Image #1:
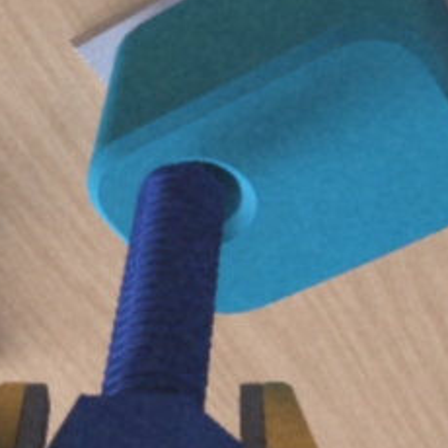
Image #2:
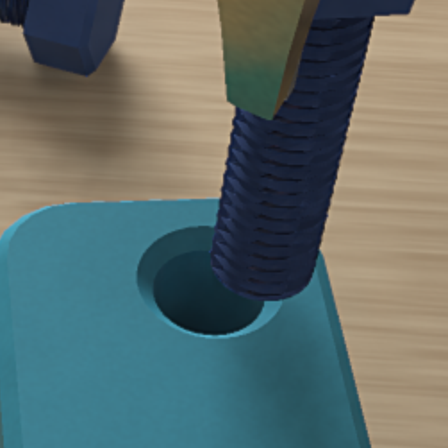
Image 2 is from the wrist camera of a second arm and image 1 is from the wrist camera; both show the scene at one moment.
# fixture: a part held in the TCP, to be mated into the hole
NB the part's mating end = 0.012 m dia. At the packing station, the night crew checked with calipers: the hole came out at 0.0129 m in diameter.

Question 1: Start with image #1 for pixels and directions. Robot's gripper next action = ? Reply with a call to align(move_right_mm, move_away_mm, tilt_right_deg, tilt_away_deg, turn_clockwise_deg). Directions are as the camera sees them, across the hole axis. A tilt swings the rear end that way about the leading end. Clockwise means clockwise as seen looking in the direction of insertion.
align(2.2, 4.8, 1, 0, 0)
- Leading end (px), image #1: [182, 194]
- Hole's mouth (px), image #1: [196, 204]
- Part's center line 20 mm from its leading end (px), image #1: [167, 301]
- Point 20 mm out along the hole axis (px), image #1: [186, 306]
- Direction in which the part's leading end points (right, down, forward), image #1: [0.11, -0.50, 0.86]
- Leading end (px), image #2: [261, 264]
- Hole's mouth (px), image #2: [210, 280]
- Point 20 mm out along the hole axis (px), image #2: [232, 152]
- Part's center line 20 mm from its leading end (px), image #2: [288, 130]
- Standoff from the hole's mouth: 3.8 mm
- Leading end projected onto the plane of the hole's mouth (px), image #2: [257, 287]
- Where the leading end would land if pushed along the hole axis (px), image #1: [184, 176]
